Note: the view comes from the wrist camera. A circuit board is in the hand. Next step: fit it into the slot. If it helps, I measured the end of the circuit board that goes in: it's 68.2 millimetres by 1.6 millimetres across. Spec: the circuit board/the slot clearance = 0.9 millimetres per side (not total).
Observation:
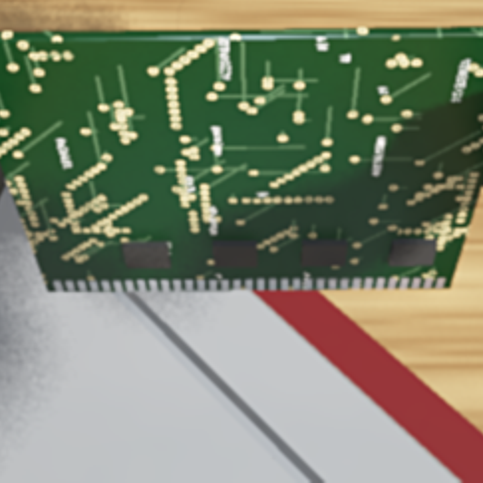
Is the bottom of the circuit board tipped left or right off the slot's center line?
Right

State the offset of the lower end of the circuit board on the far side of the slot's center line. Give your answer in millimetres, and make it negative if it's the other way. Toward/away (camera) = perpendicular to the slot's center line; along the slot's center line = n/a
8.7

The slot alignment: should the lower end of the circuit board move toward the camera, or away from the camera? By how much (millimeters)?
8.7 mm toward

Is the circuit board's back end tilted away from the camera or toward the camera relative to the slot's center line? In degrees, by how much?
1° toward

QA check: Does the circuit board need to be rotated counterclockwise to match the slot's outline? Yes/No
No

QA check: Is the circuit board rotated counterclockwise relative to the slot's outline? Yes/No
Yes

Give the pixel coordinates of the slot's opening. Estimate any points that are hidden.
(226, 396)

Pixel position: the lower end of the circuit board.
(248, 286)

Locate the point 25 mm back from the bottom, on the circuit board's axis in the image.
(246, 206)

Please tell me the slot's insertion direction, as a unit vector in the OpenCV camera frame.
[-0.03, 0.71, 0.70]

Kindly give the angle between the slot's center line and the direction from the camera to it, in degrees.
22

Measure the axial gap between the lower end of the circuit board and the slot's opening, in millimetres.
25.3

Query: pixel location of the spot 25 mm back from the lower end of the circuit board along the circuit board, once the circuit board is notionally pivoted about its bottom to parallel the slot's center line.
(254, 205)
